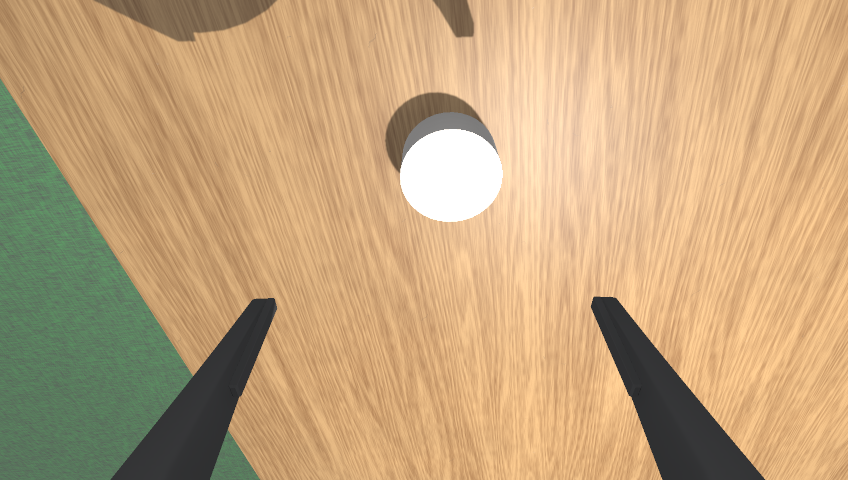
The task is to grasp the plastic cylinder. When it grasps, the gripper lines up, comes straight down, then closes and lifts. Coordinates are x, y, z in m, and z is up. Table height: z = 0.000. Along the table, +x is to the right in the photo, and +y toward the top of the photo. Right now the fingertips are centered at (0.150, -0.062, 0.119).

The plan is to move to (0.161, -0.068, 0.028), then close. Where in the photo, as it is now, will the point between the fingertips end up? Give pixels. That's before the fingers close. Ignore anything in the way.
(454, 182)

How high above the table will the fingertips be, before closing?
0.028 m

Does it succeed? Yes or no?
No

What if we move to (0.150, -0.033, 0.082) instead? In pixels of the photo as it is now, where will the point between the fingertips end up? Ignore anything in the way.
(433, 162)

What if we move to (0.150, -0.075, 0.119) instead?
(432, 333)

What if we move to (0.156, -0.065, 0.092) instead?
(448, 257)

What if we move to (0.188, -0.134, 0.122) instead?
(529, 446)
